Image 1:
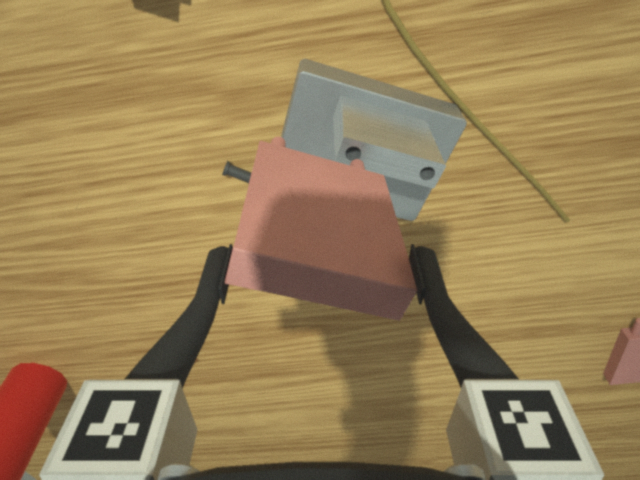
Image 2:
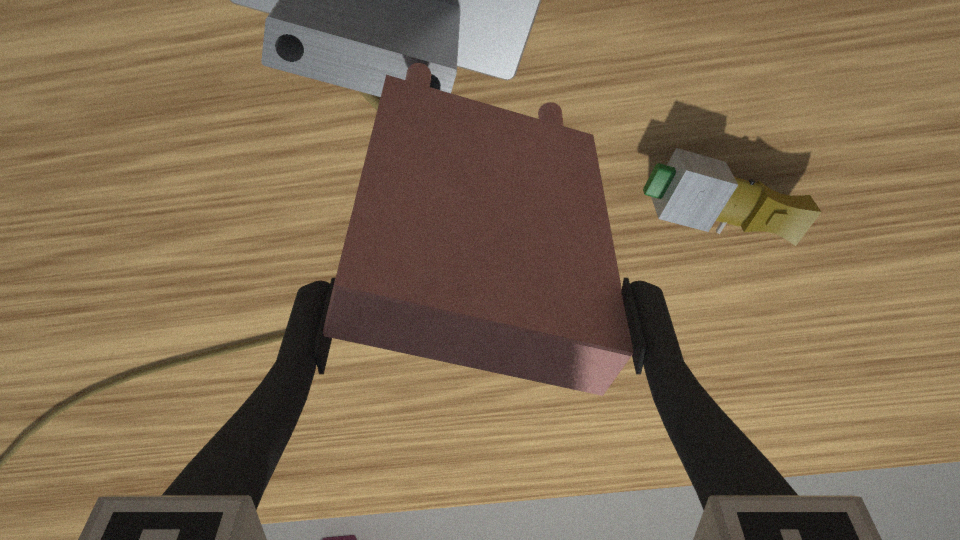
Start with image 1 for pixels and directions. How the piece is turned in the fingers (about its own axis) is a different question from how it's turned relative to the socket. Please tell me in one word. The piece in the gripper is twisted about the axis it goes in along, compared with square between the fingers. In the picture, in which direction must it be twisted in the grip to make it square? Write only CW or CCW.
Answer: CCW
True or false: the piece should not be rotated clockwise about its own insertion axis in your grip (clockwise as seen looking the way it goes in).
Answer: True
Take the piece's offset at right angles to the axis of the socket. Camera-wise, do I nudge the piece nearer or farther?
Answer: farther
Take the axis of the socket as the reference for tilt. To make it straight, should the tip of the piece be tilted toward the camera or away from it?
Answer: The tip should be tilted 4° toward the camera.
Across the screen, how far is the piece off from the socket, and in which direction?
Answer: 28.6 mm to the left
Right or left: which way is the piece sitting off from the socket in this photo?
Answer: left
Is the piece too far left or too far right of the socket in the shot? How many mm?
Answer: Left, 28.6 mm
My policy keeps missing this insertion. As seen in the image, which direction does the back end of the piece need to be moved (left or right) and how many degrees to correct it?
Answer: Left, 2 degrees
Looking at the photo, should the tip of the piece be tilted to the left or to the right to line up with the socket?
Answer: To the right.
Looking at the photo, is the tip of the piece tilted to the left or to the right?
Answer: To the left.
